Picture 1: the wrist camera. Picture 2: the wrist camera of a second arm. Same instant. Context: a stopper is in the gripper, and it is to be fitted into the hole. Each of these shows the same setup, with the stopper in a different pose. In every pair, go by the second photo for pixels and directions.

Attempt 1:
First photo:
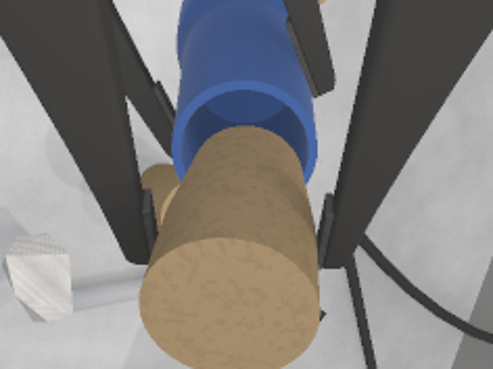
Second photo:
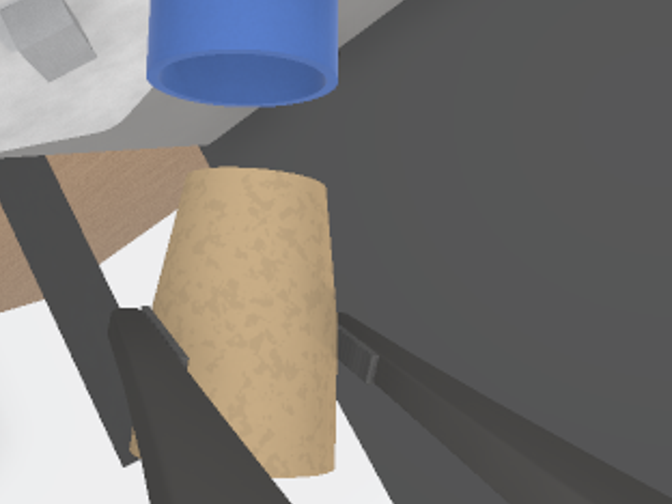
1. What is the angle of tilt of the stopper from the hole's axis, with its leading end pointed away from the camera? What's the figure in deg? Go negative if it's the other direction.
+2
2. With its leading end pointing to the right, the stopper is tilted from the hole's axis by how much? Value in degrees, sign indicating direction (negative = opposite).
+4
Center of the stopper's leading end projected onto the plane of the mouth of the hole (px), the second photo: (258, 74)

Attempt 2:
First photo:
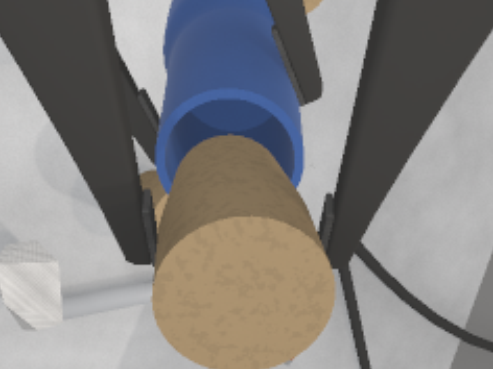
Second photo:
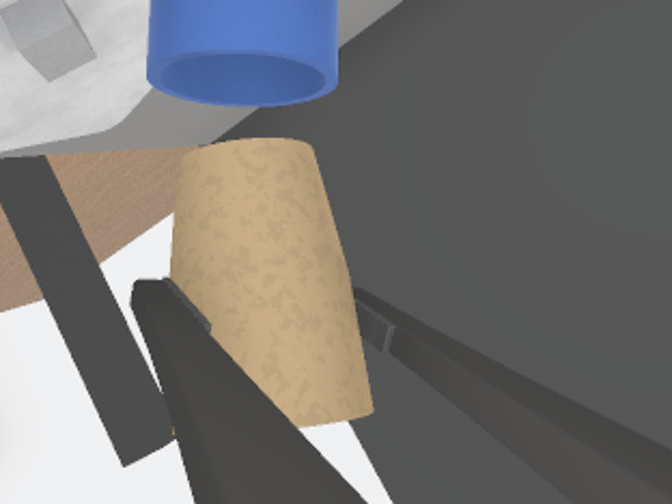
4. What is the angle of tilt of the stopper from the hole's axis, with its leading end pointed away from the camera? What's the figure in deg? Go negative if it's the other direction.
+4
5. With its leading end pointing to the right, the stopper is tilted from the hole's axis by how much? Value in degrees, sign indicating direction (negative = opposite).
-7
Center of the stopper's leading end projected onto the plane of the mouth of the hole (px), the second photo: (247, 78)
